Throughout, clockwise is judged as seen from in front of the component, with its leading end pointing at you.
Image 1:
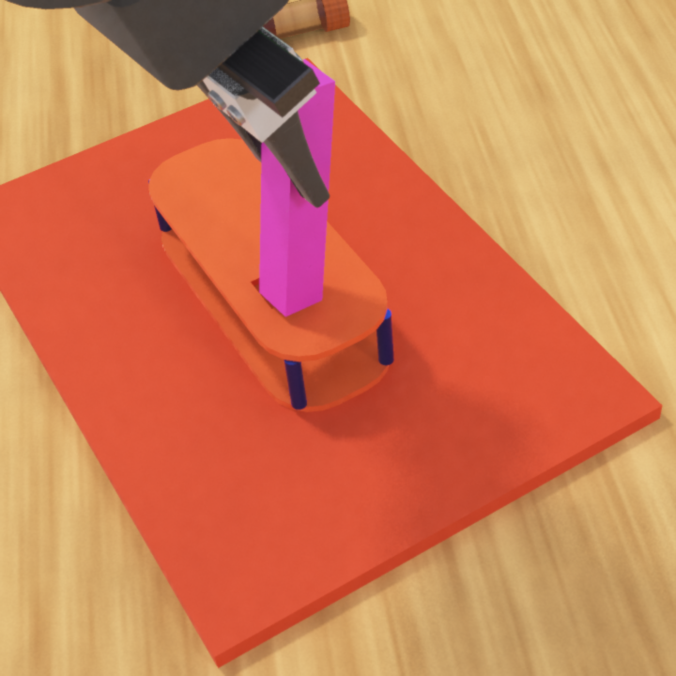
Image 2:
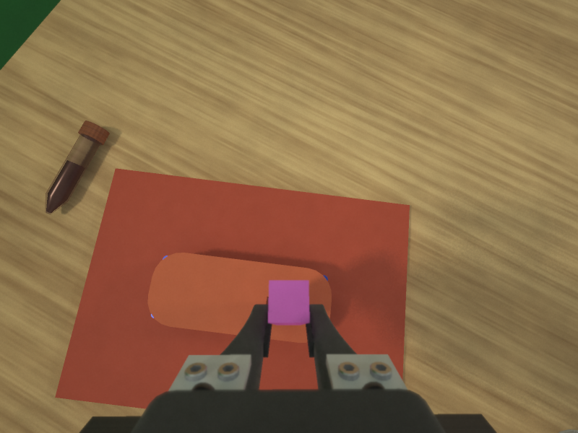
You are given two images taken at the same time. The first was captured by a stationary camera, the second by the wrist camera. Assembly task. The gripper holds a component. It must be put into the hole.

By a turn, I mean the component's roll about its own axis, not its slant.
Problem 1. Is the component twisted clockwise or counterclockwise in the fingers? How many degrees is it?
0°
